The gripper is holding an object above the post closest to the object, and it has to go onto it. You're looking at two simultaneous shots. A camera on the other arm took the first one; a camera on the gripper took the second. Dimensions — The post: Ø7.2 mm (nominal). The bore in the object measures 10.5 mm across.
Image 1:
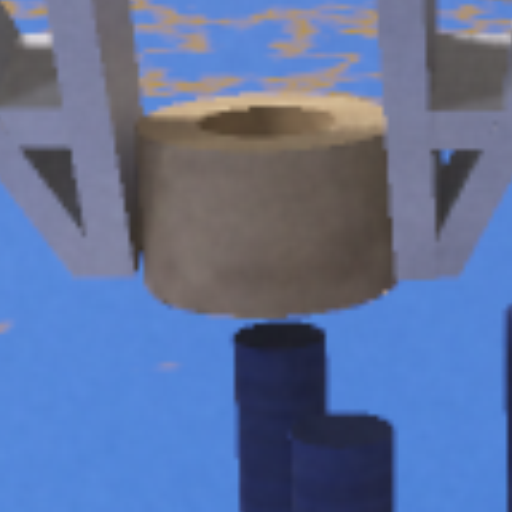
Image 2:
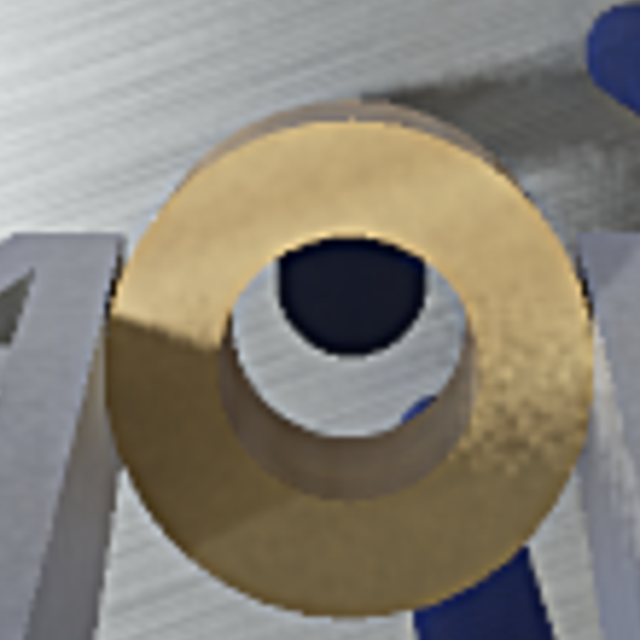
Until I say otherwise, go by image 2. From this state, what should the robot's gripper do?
It's lined up and straight, so slide it straight on.
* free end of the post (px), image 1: (279, 335)
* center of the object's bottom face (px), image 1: (273, 281)
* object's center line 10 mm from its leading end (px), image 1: (268, 153)
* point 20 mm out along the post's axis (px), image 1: (270, 79)
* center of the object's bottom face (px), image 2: (349, 318)
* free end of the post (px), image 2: (351, 280)
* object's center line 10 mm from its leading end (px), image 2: (349, 357)
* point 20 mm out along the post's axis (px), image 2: (355, 359)
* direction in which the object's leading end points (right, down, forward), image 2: [0.00, 0.07, 1.00]
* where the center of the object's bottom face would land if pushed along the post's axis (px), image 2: (348, 301)
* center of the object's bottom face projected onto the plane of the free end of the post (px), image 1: (275, 339)
